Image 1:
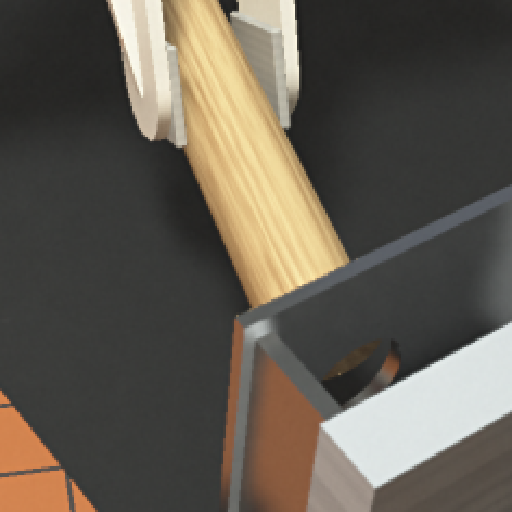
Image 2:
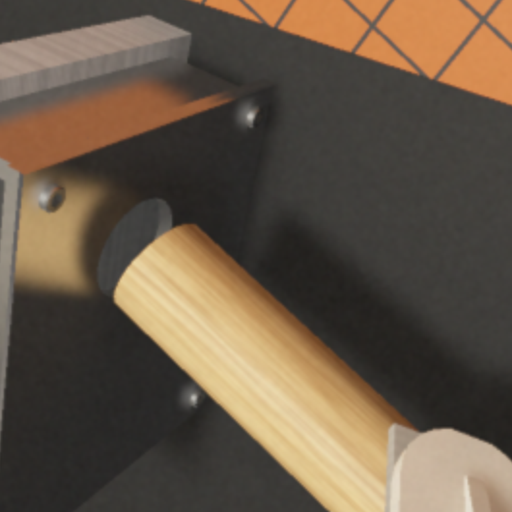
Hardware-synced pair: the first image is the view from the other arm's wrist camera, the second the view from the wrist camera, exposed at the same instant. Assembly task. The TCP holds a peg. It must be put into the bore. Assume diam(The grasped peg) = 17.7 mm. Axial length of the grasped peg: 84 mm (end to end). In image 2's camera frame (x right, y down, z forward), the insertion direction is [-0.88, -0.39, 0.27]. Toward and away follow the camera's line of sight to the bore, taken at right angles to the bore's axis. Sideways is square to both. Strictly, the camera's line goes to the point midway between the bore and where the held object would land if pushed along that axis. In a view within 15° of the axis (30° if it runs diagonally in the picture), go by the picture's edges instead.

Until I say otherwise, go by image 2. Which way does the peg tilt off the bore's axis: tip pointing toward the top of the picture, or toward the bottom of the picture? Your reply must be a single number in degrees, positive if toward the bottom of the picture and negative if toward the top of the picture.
-15
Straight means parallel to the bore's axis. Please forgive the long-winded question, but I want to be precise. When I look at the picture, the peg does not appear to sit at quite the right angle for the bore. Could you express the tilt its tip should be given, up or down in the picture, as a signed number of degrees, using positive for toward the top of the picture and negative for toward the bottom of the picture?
-15°
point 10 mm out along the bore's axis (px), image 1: (305, 328)
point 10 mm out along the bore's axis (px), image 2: (185, 273)
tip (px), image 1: (330, 347)
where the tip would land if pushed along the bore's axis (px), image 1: (349, 368)
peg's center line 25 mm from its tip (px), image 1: (275, 229)
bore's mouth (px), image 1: (344, 371)
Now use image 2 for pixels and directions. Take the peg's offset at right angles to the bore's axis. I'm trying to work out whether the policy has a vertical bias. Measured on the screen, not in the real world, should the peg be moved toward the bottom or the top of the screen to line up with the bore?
Top
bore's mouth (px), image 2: (136, 247)
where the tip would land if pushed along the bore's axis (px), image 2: (134, 253)
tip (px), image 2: (158, 265)
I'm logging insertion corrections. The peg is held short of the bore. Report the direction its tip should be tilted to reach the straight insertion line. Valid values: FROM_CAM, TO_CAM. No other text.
FROM_CAM
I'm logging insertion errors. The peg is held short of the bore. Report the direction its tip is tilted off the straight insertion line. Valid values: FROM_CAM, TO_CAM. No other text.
TO_CAM
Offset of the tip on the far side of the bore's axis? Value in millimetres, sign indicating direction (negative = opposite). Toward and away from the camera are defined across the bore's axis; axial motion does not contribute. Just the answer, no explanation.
0.4
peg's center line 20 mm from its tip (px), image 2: (243, 346)
